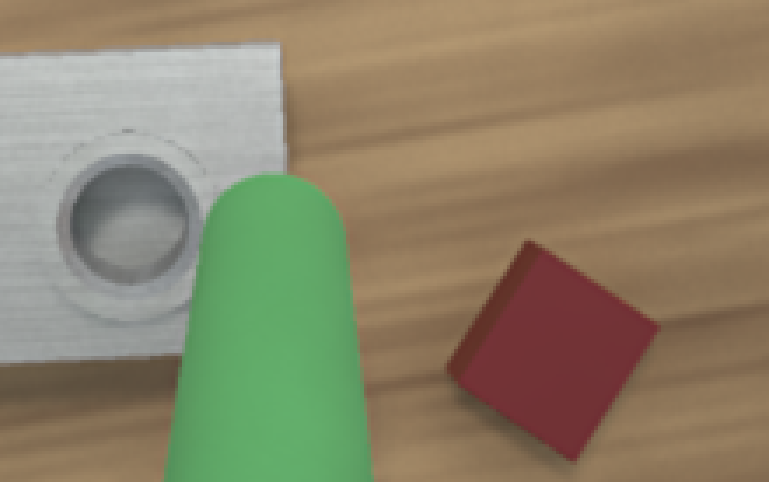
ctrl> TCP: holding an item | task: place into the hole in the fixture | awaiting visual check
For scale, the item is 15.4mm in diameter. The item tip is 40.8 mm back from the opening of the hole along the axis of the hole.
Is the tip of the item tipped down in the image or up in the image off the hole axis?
up
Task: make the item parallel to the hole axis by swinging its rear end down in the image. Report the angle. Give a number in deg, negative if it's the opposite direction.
-10
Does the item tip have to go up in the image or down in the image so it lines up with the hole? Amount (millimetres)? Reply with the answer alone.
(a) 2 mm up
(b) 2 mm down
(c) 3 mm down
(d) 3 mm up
c
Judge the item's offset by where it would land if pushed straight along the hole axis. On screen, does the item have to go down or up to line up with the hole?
Down
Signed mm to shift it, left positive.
16 mm
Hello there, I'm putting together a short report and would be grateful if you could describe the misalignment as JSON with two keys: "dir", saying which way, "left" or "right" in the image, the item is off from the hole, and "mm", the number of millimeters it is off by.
{"dir": "right", "mm": 16}
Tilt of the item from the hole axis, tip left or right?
right
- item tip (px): (273, 243)
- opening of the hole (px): (129, 226)
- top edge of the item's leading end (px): (273, 172)
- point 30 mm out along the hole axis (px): (126, 260)
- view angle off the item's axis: 18°
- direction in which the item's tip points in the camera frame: [0.08, -0.10, 0.99]
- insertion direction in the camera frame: [0.00, 0.09, 1.00]
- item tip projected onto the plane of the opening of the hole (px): (250, 200)
